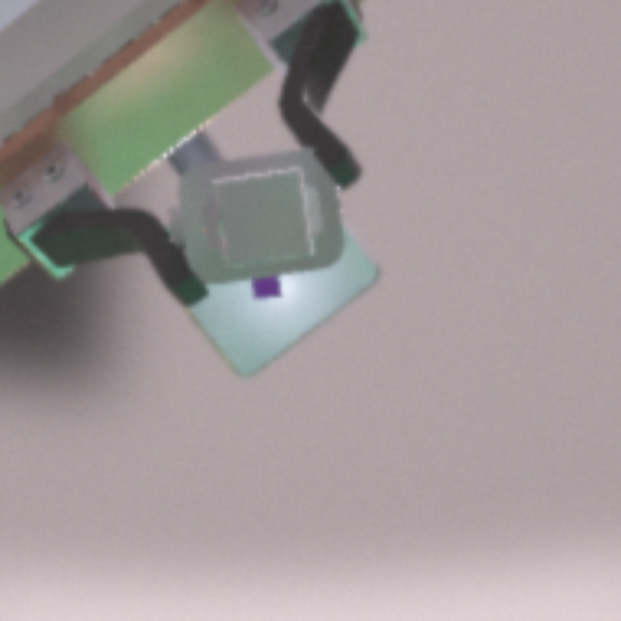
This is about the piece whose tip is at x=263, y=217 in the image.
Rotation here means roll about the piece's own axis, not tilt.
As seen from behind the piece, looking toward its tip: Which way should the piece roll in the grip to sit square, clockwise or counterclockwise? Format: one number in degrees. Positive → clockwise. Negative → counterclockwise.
+29
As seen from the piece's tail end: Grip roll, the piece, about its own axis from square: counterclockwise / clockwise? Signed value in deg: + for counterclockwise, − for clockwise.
+29
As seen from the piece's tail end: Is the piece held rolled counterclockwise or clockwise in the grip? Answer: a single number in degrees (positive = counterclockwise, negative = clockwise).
+29
